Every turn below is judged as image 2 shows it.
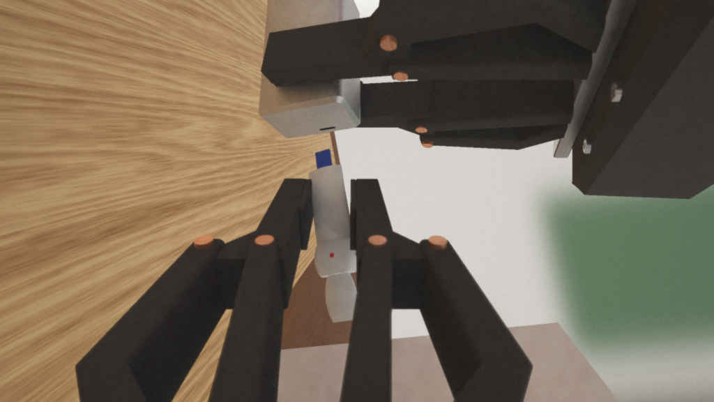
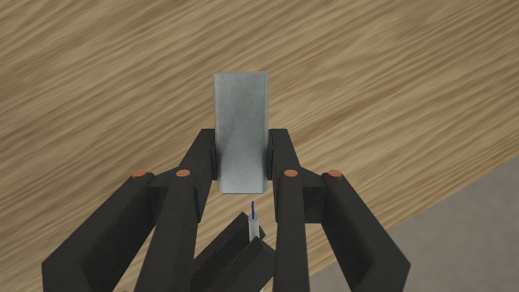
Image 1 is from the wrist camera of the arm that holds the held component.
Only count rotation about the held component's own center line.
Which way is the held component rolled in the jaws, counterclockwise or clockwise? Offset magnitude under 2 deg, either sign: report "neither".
Clockwise

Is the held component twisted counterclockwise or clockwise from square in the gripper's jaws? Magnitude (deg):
Clockwise, 21 deg
